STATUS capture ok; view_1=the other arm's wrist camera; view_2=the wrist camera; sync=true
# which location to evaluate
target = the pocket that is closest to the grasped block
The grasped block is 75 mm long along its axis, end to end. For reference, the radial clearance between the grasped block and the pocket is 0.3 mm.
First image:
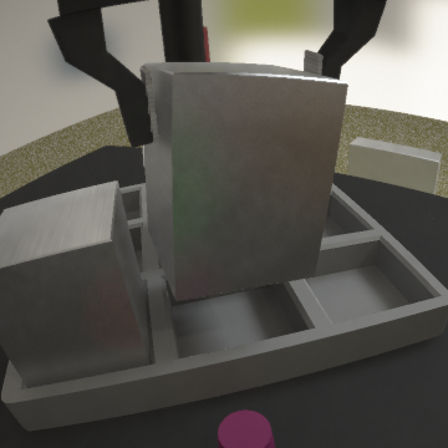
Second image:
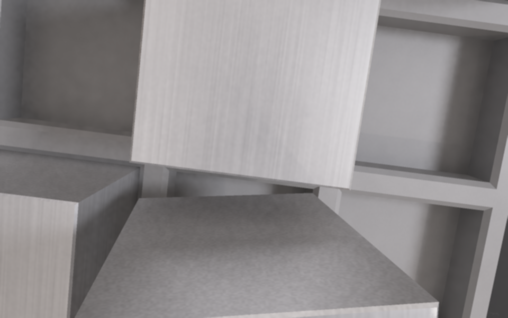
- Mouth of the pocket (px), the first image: (229, 299)
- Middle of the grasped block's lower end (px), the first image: (224, 252)
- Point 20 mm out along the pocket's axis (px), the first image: (225, 262)
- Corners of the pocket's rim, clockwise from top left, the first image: (164, 277), (269, 256), (309, 325), (177, 355)
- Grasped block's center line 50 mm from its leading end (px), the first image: (231, 134)
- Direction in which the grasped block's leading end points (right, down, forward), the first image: [-0.07, 0.79, 0.61]
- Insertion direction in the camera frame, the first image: [0.07, 0.77, 0.63]
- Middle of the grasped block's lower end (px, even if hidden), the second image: (228, 277)
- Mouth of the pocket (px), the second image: (232, 251)
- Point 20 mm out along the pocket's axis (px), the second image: (229, 271)
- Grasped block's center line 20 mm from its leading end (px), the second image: (233, 307)
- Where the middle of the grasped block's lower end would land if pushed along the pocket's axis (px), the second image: (232, 250)
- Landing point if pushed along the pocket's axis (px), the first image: (229, 299)
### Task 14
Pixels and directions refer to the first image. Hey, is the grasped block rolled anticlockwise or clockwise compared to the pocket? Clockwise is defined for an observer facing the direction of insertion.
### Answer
Anticlockwise
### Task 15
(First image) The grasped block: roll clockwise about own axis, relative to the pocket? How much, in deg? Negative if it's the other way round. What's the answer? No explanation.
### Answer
-7.3
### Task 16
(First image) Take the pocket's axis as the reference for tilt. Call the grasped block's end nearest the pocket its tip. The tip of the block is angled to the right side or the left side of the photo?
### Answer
It is angled to the left side.
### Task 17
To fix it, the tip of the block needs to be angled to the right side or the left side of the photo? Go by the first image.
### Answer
It needs to be angled to the right side.
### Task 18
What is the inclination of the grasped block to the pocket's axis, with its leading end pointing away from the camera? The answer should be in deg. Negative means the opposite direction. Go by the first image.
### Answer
-1.0
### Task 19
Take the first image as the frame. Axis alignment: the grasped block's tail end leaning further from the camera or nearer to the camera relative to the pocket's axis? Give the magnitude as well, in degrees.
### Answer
Further, 1.0 degrees
